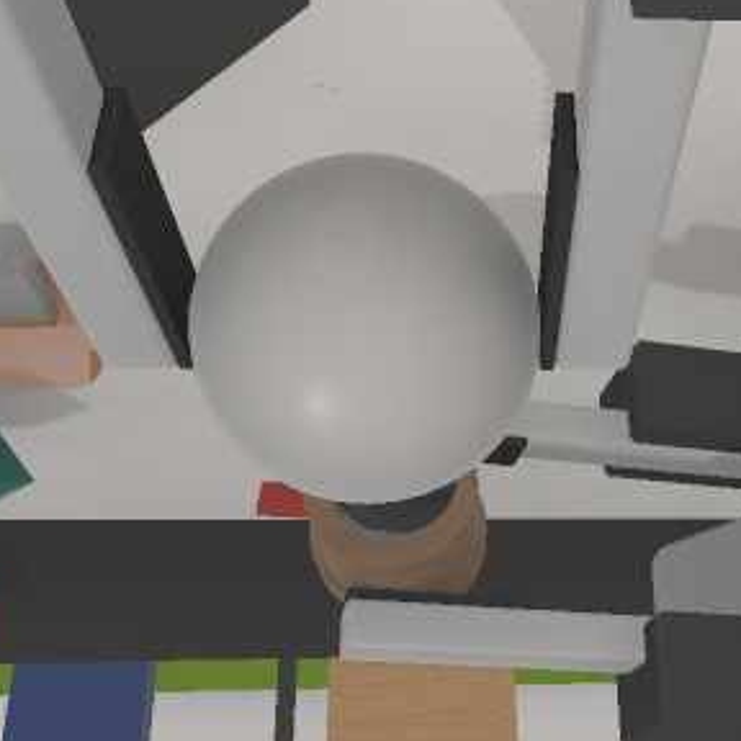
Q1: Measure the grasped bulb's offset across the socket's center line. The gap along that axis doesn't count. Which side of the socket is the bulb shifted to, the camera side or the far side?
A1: The camera side, 6.9 mm.

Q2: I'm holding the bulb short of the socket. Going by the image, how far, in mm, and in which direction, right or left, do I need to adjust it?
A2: 1.0 mm, left
